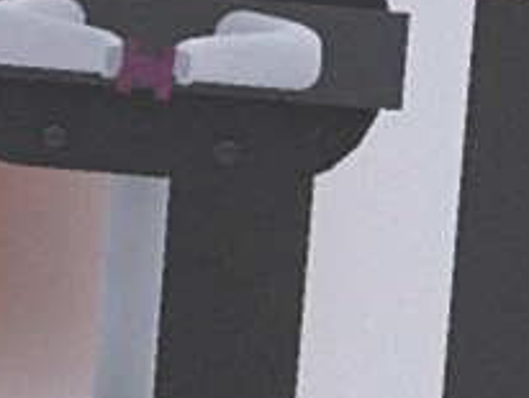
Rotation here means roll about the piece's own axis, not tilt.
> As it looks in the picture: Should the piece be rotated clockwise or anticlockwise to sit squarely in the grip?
Anticlockwise

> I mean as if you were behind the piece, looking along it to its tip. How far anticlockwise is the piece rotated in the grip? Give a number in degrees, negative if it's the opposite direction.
6
